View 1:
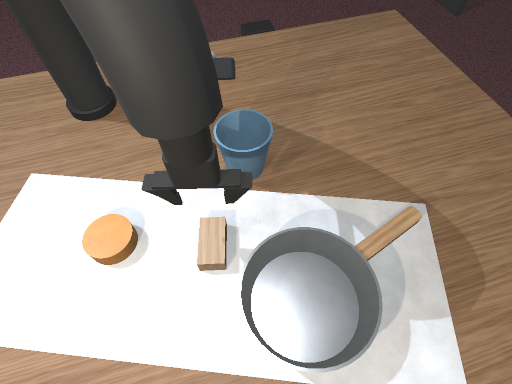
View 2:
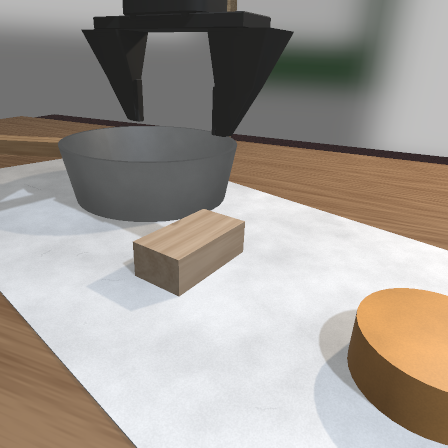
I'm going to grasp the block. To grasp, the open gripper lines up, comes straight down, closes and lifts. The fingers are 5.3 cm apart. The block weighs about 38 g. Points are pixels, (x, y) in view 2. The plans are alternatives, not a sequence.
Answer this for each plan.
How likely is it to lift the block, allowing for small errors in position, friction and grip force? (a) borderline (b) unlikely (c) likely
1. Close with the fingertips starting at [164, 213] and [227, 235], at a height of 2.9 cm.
b
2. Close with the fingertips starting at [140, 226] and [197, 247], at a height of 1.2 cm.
b
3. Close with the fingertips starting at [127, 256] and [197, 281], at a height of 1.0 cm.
c
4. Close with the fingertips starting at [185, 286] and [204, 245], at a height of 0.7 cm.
b
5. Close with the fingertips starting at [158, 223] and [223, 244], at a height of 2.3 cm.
a
